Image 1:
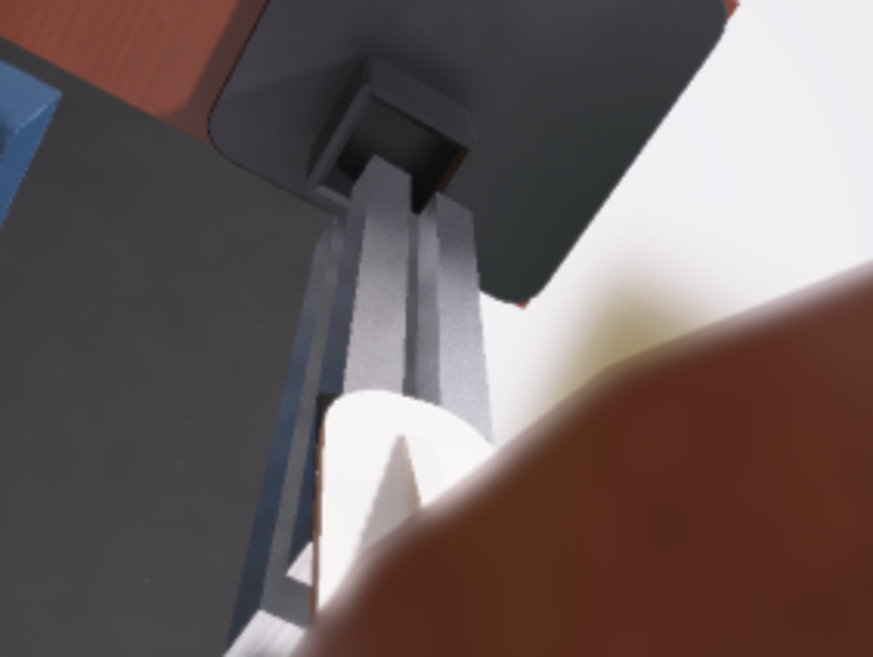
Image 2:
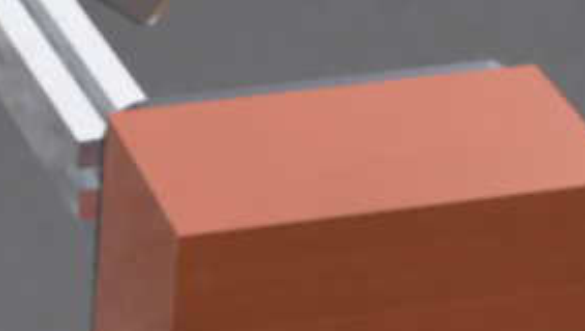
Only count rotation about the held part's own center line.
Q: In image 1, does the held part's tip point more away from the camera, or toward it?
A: away

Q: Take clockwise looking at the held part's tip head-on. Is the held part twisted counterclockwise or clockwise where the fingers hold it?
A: counterclockwise

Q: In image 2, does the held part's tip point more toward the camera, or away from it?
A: toward
